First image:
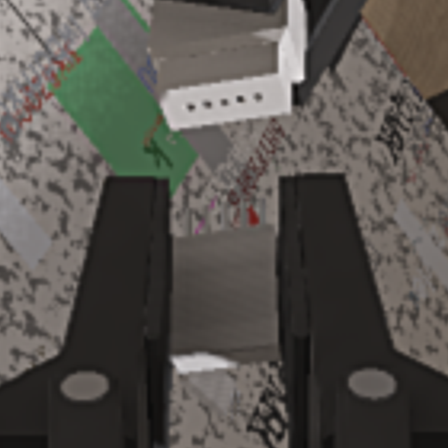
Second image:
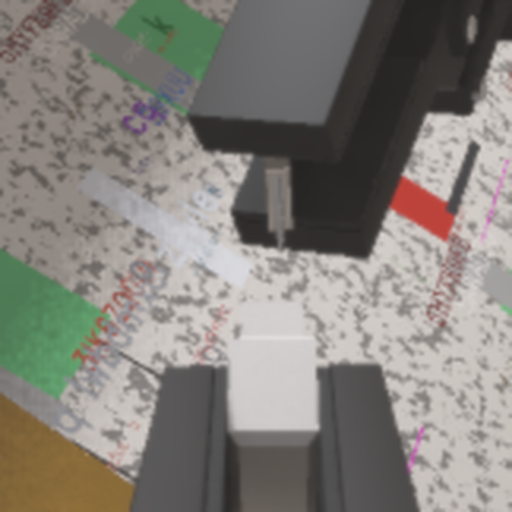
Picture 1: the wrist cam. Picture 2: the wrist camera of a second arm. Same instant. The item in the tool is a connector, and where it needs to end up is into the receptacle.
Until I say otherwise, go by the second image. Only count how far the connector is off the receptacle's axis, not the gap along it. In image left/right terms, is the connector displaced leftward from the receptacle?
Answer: No

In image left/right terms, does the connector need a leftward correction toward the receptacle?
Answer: Yes

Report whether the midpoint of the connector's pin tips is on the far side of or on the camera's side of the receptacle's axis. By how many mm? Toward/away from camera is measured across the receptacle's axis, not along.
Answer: 2 mm to the camera's side

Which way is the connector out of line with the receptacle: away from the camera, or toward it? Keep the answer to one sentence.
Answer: It is out of line toward the camera.

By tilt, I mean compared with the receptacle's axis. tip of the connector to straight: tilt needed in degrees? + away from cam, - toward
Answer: -4°

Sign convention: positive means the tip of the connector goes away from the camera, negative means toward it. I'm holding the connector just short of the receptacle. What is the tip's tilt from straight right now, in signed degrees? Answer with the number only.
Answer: 4

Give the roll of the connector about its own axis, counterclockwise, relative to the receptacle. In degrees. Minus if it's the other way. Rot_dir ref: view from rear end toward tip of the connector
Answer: -2

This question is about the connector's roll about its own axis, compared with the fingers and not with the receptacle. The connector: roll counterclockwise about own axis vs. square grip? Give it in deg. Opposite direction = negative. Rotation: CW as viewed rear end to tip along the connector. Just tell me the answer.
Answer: 12
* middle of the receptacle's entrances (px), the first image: (223, 102)
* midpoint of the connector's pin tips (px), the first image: (224, 204)
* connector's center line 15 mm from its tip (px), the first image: (226, 294)
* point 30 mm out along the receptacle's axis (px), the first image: (210, 265)
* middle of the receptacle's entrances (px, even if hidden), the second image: (272, 345)
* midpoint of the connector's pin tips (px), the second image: (280, 229)
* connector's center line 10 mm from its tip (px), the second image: (277, 180)
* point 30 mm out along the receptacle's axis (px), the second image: (270, 195)
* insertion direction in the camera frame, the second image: [-0.01, 0.76, -0.66]
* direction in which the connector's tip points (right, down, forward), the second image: [0.01, 0.79, -0.61]
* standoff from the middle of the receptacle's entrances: 21 mm
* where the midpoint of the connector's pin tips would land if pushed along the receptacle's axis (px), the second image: (281, 336)
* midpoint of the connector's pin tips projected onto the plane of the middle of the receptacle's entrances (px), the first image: (232, 94)
